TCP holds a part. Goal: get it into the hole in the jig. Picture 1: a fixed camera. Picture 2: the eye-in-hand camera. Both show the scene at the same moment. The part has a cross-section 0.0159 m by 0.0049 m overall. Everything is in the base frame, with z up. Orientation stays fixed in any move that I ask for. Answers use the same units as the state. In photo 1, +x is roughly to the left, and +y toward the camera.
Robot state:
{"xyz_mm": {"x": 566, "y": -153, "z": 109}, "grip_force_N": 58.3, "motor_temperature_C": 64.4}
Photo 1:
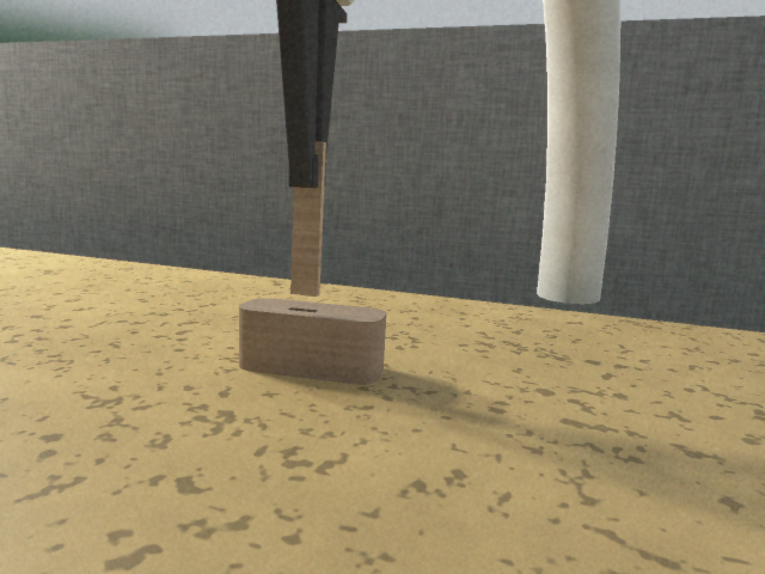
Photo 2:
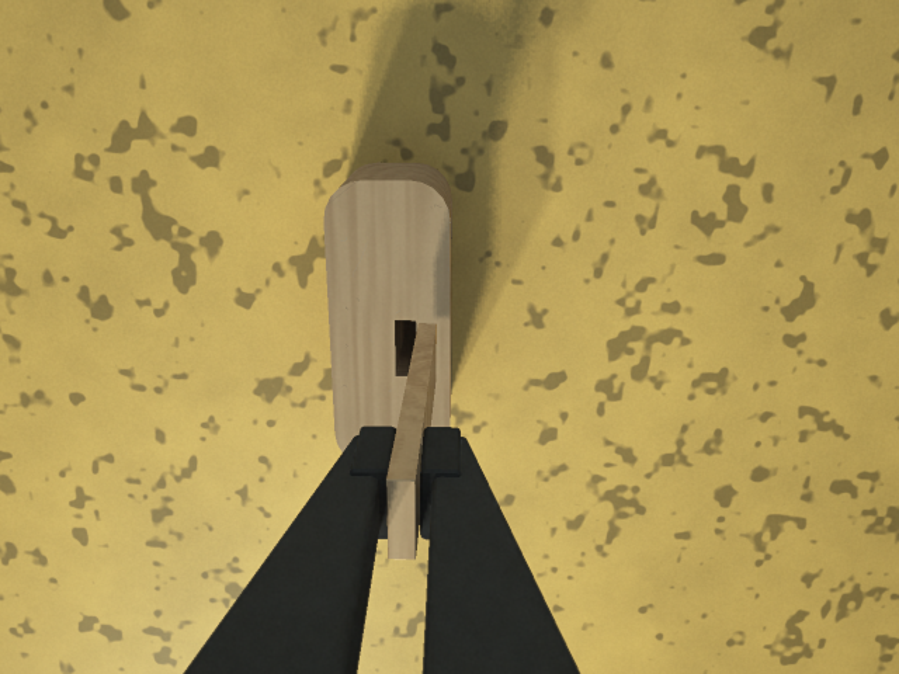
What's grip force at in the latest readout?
58.3 N
